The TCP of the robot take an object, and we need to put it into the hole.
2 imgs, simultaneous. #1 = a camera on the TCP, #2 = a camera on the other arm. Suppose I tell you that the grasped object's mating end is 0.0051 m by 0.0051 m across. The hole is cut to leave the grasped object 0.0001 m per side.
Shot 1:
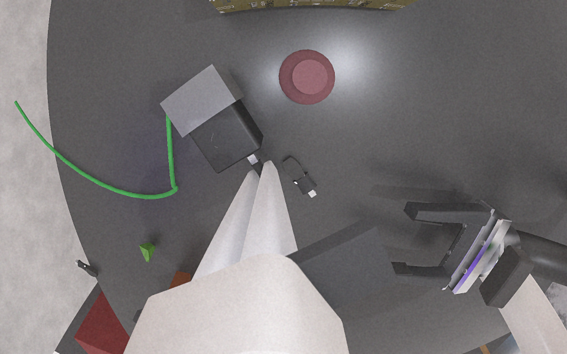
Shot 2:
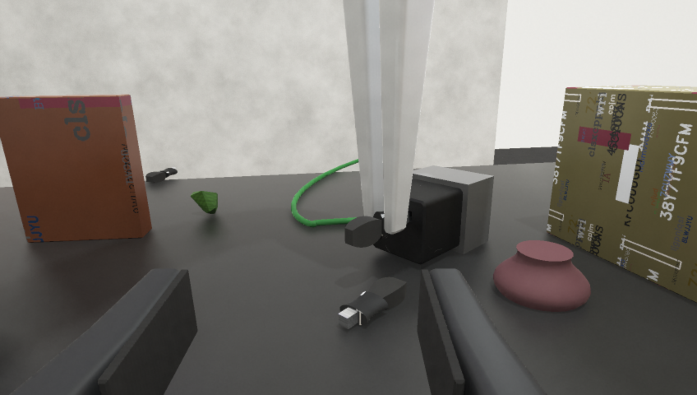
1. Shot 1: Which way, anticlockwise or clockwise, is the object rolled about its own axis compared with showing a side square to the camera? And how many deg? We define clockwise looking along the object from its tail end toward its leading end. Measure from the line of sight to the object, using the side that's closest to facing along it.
Unclear from this view: probably between 21 degrees clockwise and 42 degrees anticlockwise. I'd look again from closer, or from another side.

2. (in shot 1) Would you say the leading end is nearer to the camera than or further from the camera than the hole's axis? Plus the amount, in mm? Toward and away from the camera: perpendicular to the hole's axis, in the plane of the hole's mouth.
0.0 mm

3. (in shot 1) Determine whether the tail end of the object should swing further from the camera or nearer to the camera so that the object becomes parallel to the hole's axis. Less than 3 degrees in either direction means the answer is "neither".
neither

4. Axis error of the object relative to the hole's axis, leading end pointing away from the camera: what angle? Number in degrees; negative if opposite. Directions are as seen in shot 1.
0

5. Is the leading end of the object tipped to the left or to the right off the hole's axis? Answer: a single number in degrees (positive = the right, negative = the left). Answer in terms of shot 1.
0
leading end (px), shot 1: [250, 154]
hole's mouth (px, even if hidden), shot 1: [249, 152]
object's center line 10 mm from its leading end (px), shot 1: [258, 166]
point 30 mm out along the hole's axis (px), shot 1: [272, 187]
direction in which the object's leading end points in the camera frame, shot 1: [-0.51, -0.79, -0.34]
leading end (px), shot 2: [405, 216]
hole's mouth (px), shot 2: [407, 215]
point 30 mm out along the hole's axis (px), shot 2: [366, 230]
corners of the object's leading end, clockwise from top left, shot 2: [401, 210], [409, 212], [408, 222], [401, 219]
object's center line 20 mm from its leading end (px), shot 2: [378, 226]
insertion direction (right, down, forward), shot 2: [0.72, -0.21, 0.66]
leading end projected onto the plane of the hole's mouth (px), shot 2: [407, 215]
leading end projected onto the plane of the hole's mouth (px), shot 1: [249, 152]

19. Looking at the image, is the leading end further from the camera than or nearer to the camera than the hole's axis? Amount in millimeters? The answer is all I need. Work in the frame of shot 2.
0.0 mm
